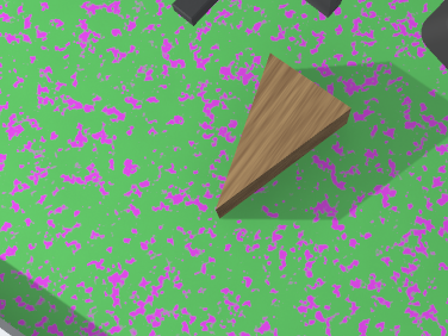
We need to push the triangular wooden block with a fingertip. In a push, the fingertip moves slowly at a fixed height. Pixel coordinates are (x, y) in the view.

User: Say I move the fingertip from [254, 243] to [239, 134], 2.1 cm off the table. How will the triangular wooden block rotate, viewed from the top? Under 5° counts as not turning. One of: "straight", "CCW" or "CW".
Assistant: CW
